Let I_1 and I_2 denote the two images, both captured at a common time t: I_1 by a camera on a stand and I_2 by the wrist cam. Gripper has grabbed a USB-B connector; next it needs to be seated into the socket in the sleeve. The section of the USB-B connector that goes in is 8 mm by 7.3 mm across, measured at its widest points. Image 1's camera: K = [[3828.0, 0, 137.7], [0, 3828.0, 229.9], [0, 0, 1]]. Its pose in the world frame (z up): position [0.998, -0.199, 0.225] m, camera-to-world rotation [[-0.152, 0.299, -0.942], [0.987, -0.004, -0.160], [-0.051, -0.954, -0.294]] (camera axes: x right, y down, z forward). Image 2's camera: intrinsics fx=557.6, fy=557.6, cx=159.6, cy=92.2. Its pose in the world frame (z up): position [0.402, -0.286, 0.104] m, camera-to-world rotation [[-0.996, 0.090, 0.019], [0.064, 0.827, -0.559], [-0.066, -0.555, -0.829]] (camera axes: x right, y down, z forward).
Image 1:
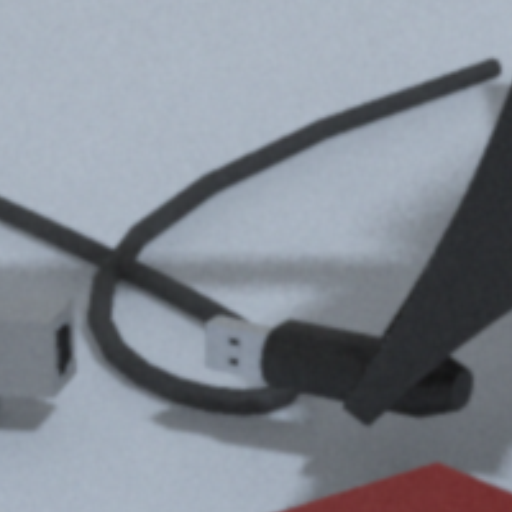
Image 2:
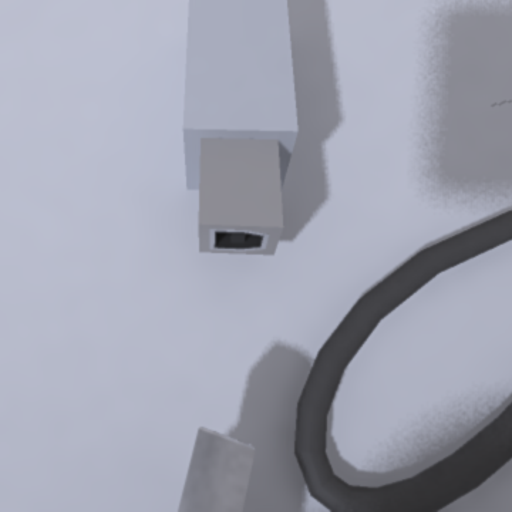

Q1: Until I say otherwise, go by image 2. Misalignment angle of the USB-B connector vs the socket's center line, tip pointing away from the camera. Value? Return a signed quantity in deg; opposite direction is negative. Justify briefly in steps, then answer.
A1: If it were straight, the USB-B connector would be seen about 88° from end-on
It's seen about 91° from end-on
Its tail end leans 91 - 88 = 3° farther from the camera, so its tip points closer to the camera
So: -3
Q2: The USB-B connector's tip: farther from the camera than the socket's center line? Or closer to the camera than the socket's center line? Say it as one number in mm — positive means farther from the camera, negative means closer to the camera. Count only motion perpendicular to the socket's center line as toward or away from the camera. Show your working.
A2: Image 2: tip at (226, 436), socket at (238, 240)
Image 1: tip at (214, 339), socket at (63, 347)
Let g be the gap along the axis, d the offset away from image 2's camera, and s the offset to the right in image 2
s ≈ -2.0 mm
In image 2 it looks 24.6 mm out along the axis: 0.95 g + 0.33 d = 24.6
In image 1 it looks -2.6 mm across the axis (down is positive): 0.93 d - 0.38 s = -2.6
Solving: g = 27.1 mm, d = -3.6 mm
So: -3.6
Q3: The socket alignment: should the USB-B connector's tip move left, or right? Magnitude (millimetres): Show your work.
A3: Tip at (226, 436), socket at (238, 240)
Gap along the axis ≈ 27.3 mm
Pushed straight in, it lands at (225, 232)
Its miss has a component of 12.4 px left
Scale that way ≈ 6.32 px/mm
Offset = 12.4 / 6.32 = 2.0 mm
So: 2.0 mm right
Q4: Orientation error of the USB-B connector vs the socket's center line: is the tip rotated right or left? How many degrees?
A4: 15° right
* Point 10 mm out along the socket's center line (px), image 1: (120, 350)
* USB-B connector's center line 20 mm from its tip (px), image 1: (320, 361)
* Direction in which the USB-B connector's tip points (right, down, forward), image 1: [-0.86, -0.17, 0.48]
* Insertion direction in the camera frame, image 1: [-0.96, -0.03, 0.28]
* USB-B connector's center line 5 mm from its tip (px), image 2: (216, 480)
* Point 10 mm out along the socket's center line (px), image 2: (239, 304)
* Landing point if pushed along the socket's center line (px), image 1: (58, 332)
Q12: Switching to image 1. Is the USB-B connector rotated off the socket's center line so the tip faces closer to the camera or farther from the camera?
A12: Farther
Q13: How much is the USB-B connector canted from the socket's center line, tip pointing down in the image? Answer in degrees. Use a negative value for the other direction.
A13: -8
